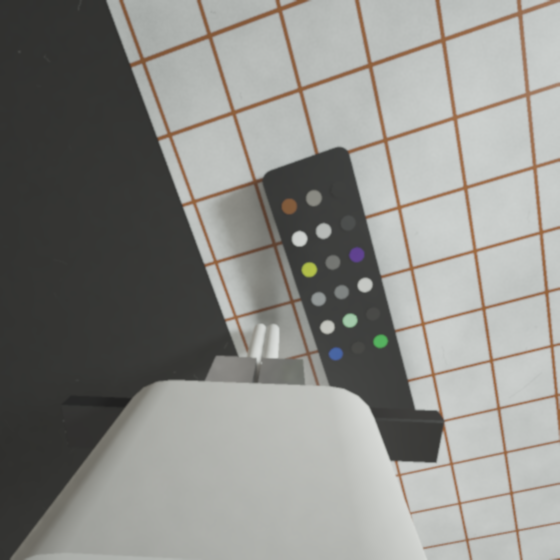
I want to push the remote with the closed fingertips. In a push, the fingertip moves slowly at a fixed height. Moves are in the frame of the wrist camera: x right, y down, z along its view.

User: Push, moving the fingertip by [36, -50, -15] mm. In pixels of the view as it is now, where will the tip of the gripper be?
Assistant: [336, 241]

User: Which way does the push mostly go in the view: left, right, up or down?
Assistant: up

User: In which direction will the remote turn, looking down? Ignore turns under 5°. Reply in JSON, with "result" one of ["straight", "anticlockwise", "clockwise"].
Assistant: {"result": "clockwise"}
